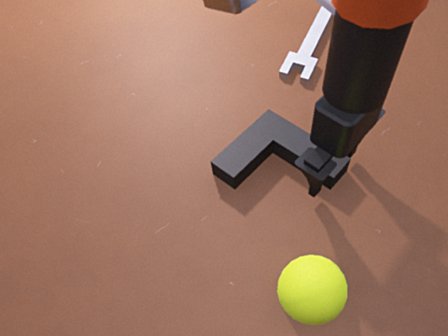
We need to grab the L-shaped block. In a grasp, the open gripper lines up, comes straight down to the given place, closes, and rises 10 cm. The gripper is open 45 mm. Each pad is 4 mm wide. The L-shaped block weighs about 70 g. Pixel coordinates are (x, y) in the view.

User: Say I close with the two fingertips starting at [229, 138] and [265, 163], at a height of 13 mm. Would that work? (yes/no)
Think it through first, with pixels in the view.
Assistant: Way in: clear.
The fingers overlap it by 7 mm from their tips.
Width at the pads: 27 mm
Once gripped, the pads press on it head-on.
Weight: about 70 g
Center of mass: [278, 151], 29 mm horizontally from the middle of where it's gripped
The pads can hold that.
Answer: yes
